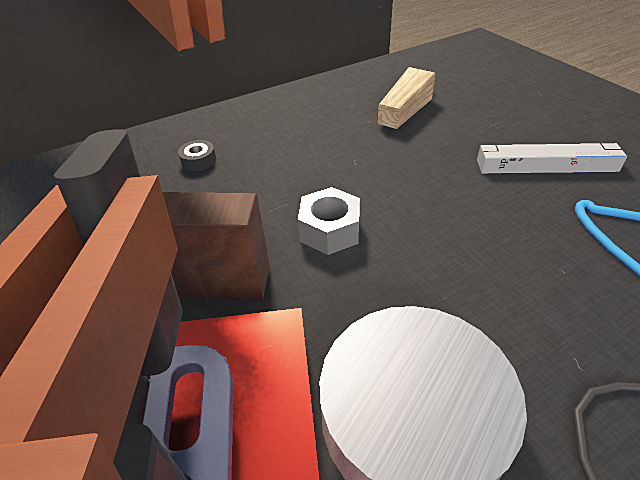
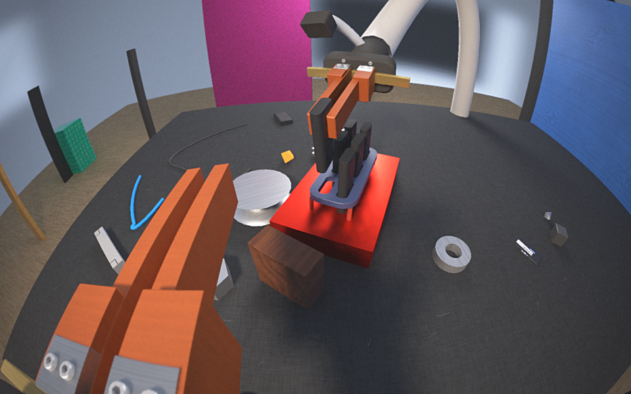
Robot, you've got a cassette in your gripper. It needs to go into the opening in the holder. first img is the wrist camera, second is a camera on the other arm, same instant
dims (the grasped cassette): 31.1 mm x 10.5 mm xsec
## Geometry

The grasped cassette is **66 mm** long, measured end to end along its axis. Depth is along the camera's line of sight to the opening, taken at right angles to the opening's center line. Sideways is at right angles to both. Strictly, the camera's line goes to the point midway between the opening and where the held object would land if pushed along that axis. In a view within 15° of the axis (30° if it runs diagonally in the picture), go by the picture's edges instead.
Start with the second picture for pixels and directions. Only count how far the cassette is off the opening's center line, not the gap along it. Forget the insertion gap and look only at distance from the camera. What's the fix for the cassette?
Move it away from the camera.

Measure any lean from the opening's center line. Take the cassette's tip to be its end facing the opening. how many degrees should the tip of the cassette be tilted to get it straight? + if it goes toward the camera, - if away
+10°

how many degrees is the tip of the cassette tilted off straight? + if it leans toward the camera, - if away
-10°

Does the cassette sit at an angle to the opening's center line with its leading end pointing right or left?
right

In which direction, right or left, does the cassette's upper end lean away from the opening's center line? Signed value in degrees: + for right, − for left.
-4

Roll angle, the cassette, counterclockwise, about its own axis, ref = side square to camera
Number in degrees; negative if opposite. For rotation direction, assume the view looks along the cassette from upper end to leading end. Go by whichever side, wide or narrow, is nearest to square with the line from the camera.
-24
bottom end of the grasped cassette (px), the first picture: (161, 338)
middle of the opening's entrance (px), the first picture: (184, 404)
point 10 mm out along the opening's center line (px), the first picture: (177, 391)
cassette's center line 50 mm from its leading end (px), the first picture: (113, 206)
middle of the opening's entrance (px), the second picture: (327, 184)
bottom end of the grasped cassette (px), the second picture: (325, 163)
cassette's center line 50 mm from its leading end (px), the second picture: (322, 121)
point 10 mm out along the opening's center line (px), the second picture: (327, 177)
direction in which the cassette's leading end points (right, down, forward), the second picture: [0.09, 0.65, 0.75]
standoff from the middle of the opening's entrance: 32.3 mm
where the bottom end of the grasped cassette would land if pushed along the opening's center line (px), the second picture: (325, 188)
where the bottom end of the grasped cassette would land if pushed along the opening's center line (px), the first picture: (185, 385)
